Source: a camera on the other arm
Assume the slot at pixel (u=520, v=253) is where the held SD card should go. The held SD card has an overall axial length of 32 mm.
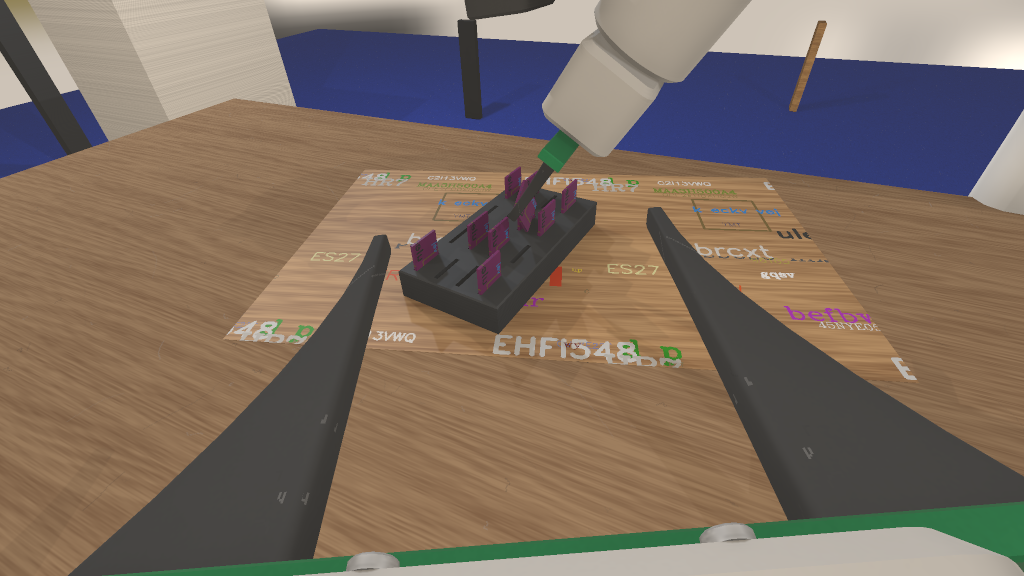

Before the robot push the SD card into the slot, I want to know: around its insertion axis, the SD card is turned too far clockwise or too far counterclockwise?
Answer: Too far counterclockwise

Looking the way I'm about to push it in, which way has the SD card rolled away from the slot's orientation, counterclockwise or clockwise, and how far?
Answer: Counterclockwise, 8°.

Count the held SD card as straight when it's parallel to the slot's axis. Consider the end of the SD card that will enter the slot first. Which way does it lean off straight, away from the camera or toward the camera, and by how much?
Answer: Away from the camera, 30°

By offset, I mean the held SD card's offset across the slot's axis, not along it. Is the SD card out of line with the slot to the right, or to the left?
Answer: right

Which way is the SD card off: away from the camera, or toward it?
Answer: away

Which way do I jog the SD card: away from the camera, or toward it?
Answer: toward

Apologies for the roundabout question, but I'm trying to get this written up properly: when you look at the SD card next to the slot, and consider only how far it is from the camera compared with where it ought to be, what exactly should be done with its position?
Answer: Move it closer to the camera

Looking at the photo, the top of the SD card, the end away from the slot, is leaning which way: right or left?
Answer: left

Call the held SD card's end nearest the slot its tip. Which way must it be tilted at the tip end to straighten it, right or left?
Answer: left

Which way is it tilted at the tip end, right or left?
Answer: right
